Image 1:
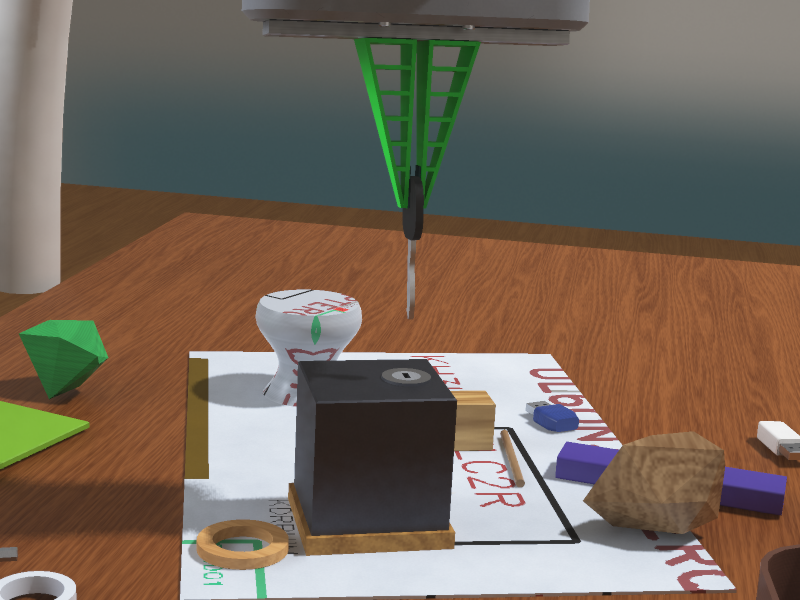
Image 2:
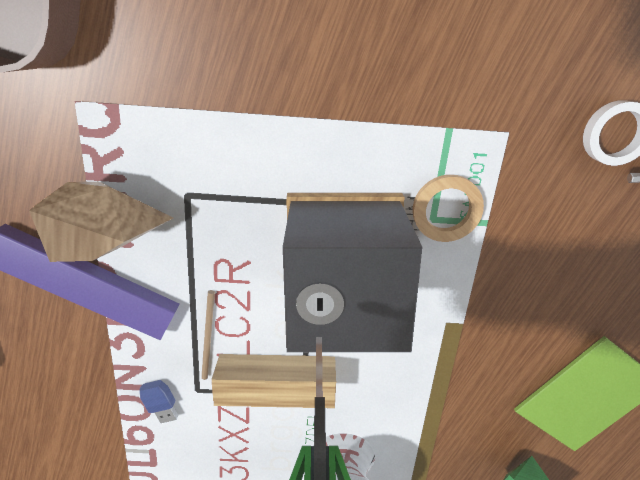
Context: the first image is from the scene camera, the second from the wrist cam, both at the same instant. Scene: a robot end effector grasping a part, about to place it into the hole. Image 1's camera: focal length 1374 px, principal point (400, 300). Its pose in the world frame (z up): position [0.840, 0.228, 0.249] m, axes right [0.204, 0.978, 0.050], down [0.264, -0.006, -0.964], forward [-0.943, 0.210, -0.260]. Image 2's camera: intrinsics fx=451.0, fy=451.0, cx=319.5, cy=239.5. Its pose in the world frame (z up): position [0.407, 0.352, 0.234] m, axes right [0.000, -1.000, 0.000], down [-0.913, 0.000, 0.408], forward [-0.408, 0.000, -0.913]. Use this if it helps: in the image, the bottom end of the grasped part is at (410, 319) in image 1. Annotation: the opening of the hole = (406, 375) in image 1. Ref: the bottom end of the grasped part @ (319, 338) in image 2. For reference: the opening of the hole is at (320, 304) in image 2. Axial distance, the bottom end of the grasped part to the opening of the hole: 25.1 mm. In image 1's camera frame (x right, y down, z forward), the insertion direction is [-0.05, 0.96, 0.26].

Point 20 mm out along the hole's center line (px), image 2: (320, 332)
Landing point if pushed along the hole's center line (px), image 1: (407, 376)
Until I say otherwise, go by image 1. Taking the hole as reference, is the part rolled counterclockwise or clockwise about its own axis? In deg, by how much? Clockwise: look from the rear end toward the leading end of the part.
0 deg
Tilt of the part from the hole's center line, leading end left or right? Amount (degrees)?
Right, 2 deg
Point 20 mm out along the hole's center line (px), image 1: (408, 330)
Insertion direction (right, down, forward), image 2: [0.00, -0.41, 0.91]
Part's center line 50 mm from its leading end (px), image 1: (412, 199)
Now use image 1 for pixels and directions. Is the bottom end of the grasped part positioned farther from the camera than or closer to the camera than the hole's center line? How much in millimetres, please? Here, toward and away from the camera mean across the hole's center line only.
Closer, 0.4 mm
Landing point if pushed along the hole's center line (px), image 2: (319, 303)
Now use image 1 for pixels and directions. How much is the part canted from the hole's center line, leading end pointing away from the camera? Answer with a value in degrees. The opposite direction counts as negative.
-7
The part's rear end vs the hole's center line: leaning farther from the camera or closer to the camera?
Farther
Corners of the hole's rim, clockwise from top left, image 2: (317, 298), (323, 298), (323, 311), (317, 311)
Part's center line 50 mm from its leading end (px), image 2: (319, 460)
